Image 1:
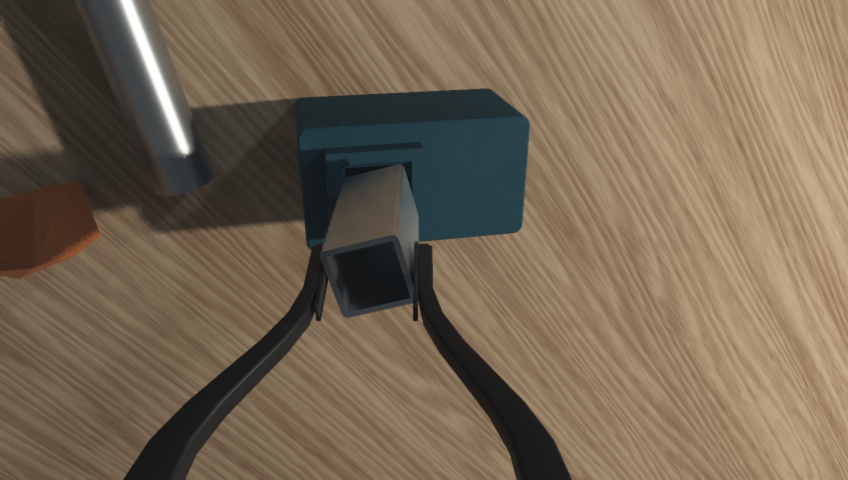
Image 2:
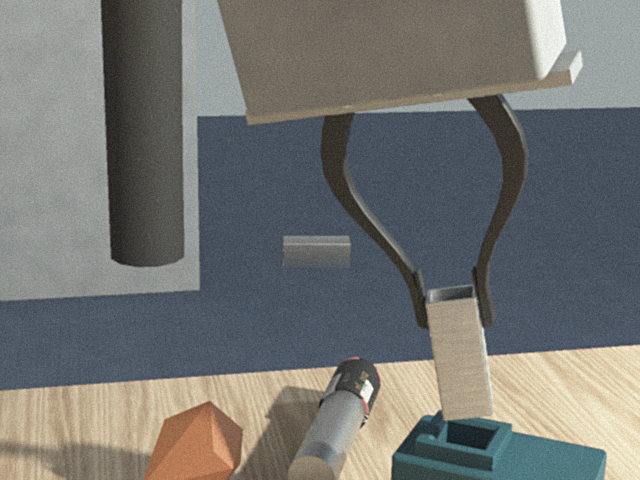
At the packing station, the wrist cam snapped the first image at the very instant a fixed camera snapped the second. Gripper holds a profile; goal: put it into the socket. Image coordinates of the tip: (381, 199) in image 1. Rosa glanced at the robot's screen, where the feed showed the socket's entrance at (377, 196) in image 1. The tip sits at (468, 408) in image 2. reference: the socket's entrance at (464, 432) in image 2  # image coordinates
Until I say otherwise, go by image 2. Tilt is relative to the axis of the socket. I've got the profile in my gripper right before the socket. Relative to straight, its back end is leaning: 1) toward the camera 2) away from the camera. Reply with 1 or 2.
2
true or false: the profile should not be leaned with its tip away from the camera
false
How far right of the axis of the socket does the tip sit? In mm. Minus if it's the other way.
0.8
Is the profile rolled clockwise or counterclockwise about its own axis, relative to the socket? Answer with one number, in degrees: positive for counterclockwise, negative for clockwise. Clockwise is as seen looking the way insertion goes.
15
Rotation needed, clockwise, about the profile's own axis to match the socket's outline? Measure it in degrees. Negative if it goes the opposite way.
15
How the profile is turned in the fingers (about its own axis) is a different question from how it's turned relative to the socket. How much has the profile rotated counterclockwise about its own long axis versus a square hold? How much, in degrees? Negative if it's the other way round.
15
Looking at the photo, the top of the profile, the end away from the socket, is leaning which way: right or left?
left
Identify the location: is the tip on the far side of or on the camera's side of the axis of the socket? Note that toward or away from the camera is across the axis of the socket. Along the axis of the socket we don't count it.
far side
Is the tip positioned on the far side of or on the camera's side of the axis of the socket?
far side
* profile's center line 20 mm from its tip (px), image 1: (376, 227)
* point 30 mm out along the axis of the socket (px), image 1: (391, 236)
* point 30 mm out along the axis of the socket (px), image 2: (469, 363)
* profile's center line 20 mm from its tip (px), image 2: (461, 362)
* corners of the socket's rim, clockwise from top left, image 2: (448, 417), (495, 426), (482, 448), (433, 437)
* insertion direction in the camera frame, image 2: [-0.02, 0.96, 0.29]
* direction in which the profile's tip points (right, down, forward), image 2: [0.17, 0.96, 0.21]
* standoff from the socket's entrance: 9.3 mm
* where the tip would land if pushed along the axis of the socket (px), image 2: (467, 429)
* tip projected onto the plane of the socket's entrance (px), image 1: (377, 188)
